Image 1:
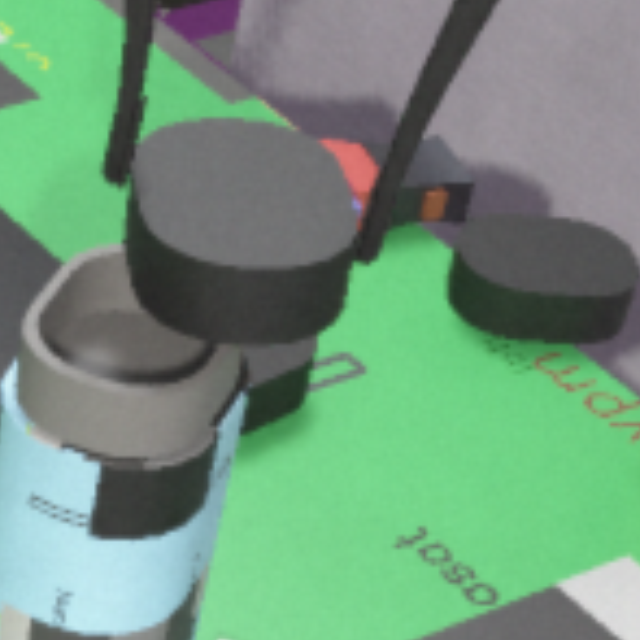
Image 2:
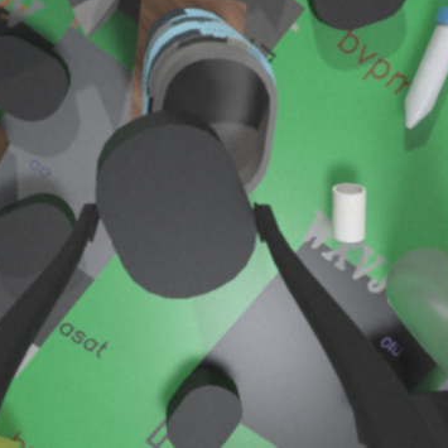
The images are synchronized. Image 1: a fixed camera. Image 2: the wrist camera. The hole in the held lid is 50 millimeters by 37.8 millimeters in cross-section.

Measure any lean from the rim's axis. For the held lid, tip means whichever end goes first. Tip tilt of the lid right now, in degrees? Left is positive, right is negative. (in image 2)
+3°
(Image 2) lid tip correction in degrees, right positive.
3
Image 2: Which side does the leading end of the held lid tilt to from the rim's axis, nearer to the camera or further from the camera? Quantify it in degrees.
1° nearer
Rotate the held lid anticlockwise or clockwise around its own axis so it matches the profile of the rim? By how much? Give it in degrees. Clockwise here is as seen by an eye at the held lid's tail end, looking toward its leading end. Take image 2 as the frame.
28° clockwise
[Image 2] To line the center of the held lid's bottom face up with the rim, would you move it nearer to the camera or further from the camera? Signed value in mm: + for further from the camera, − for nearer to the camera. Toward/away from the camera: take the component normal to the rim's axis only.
-15.6
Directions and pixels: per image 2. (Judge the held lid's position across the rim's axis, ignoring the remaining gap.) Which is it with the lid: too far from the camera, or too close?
Too far from the camera, 15.6 mm.
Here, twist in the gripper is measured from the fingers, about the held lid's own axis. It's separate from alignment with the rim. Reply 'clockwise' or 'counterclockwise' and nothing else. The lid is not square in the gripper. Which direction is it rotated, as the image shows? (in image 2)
counterclockwise
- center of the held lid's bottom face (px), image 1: [232, 268]
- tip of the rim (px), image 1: [138, 317]
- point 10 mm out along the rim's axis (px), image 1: [146, 272]
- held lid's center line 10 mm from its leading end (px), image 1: [239, 222]
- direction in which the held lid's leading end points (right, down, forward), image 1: [-0.05, 0.73, 0.68]
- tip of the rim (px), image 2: [214, 129]
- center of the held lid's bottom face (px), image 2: [172, 193]
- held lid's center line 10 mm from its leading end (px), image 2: [175, 205]
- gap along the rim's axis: 3.2 mm
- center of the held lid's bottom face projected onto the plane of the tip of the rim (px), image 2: [171, 189]
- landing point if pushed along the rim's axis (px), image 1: [230, 282]
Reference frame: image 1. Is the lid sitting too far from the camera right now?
Yes
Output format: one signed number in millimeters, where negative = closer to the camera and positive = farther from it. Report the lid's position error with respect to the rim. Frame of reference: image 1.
16.9
